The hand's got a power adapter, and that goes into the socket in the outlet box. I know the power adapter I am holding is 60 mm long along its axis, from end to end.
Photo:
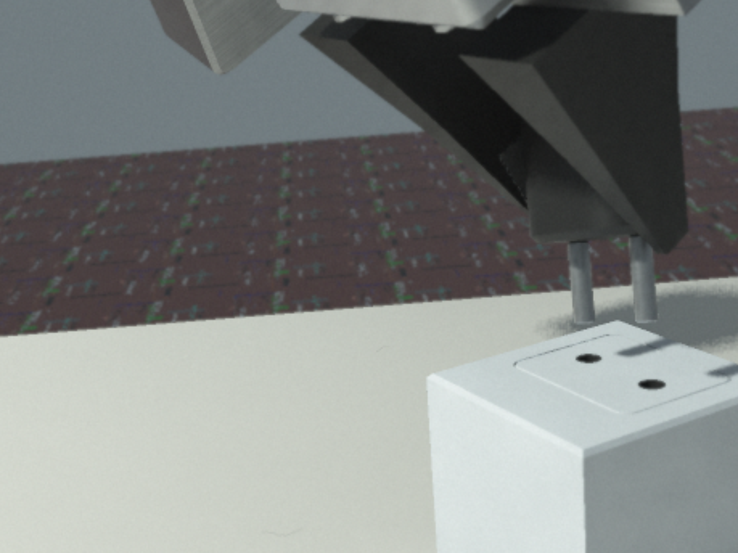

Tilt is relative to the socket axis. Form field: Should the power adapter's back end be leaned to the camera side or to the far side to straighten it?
The back end should be leaned 17° to the camera side.
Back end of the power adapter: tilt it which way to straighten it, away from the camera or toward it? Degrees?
Toward the camera, 17°
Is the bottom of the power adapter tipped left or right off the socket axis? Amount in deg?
4° right
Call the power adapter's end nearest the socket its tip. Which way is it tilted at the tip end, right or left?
right
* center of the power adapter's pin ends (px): (615, 323)
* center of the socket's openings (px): (619, 371)
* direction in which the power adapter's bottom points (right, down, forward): [0.08, 1.00, -0.06]
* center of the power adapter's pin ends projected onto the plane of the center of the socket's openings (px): (616, 372)
